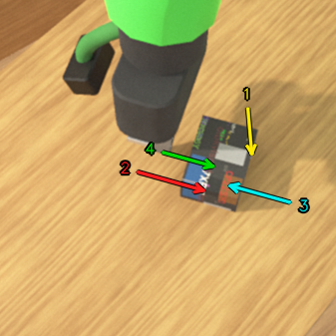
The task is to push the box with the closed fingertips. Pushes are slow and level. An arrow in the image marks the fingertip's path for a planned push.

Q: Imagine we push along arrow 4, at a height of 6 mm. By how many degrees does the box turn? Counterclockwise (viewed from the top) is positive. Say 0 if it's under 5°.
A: 0
